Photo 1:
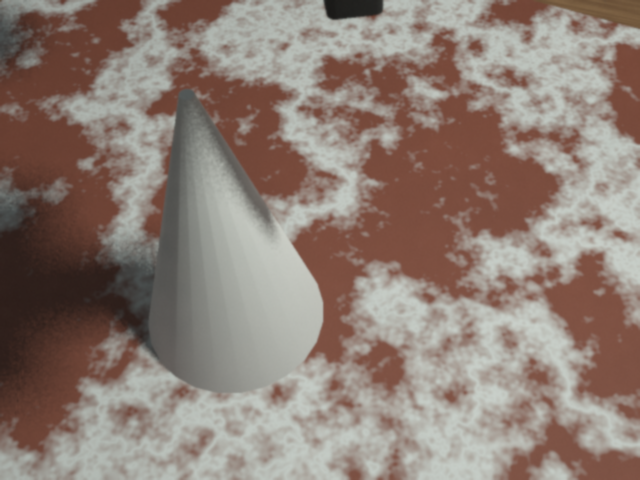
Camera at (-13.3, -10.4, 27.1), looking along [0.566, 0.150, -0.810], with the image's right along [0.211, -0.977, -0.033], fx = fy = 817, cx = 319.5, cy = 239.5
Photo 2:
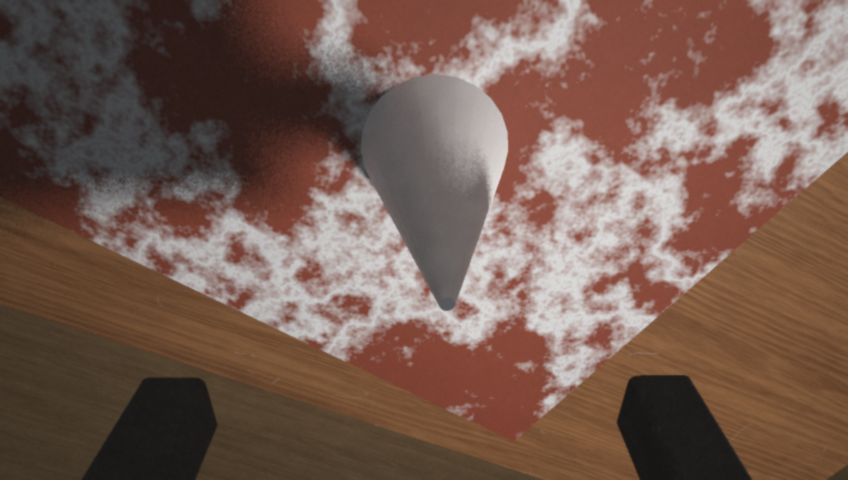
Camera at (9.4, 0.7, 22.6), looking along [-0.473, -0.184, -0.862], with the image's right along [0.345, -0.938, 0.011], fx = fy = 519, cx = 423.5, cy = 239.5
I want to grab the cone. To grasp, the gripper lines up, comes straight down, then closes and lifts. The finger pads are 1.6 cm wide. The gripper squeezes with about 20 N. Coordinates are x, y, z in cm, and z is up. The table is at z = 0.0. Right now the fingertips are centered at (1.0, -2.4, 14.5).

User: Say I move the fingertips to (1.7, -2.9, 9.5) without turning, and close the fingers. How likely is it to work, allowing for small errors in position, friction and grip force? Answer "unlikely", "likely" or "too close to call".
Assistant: likely

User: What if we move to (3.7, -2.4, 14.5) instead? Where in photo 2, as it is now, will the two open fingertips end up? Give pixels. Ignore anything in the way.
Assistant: (233, 311) and (694, 310)

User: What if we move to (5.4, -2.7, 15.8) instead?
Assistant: (250, 289) and (811, 287)

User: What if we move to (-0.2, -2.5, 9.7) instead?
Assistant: (263, 307) and (554, 306)

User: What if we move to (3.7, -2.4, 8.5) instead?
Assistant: (294, 185) and (601, 185)

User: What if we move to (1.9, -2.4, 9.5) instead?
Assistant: (274, 249) and (581, 249)

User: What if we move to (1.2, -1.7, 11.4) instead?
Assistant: (228, 298) and (565, 297)
